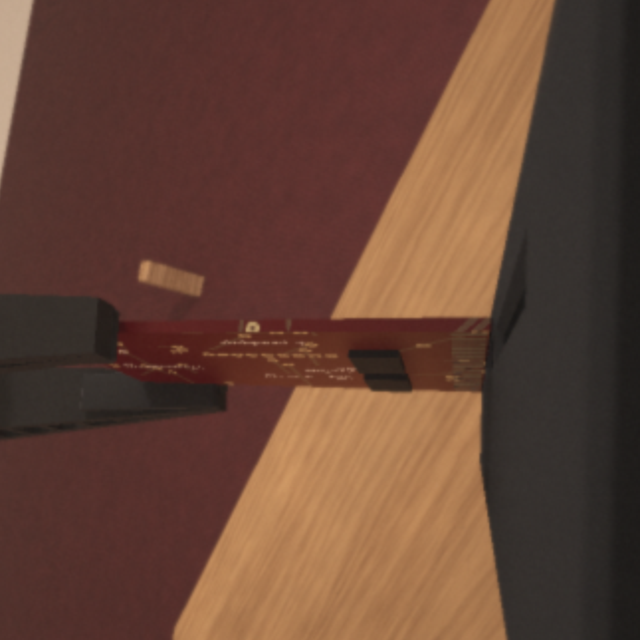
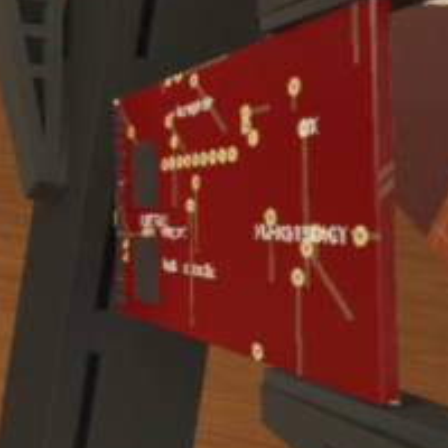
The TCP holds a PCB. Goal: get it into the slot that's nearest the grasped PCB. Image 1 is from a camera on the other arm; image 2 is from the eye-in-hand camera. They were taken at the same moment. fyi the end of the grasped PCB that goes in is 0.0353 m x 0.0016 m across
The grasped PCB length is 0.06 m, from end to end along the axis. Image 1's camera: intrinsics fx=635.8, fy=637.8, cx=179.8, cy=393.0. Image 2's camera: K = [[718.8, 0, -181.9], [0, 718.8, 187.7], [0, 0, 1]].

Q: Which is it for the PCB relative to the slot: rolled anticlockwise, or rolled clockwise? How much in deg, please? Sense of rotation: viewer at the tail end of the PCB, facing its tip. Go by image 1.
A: Anticlockwise, 9°
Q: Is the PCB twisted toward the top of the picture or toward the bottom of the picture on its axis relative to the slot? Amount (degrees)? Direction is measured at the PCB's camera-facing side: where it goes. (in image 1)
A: Up, 9°
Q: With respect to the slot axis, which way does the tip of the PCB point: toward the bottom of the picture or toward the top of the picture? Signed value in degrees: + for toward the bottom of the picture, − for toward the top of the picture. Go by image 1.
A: 1
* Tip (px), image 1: [486, 361]
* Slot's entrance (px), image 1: [489, 362]
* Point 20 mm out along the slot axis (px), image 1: [334, 362]
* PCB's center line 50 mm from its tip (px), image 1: [145, 357]
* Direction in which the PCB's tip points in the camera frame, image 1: [0.91, 0.04, -0.41]
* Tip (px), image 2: [120, 205]
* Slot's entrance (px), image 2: [120, 205]
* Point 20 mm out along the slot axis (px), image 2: [175, 205]
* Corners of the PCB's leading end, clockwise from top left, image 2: [114, 101], [123, 100], [126, 310], [116, 310]
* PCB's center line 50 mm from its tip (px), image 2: [313, 199]
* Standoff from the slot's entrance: 0 mm
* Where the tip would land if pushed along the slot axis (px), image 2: [119, 205]
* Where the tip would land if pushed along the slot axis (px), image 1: [489, 361]
